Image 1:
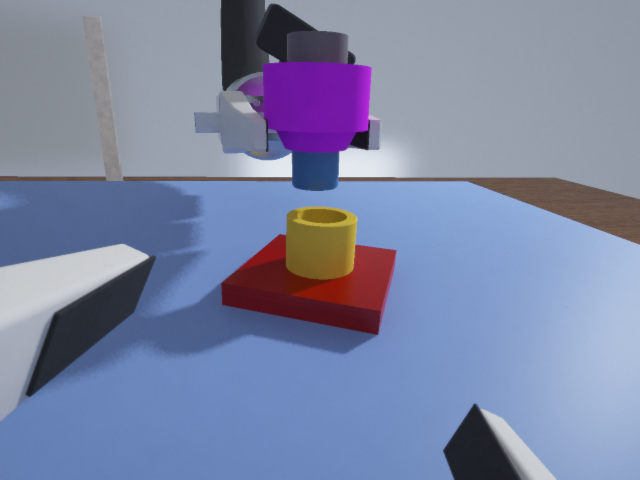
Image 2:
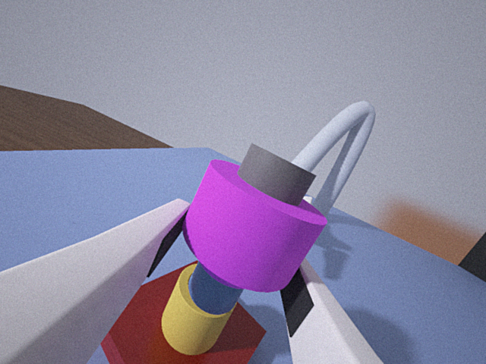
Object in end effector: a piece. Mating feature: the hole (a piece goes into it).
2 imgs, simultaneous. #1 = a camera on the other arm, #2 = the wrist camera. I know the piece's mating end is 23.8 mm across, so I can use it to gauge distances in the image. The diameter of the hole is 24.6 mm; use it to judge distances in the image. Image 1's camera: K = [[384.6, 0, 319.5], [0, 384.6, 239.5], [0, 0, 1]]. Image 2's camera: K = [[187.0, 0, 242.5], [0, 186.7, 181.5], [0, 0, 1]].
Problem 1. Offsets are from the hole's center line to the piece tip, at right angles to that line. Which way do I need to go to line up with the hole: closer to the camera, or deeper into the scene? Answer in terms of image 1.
Closer to the camera.
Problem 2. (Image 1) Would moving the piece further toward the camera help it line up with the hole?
Yes
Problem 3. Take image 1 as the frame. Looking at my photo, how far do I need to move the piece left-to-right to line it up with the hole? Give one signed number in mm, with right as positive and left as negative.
+4.1 mm
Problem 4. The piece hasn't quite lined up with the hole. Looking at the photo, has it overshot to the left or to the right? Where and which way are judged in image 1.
It has overshot to the left.
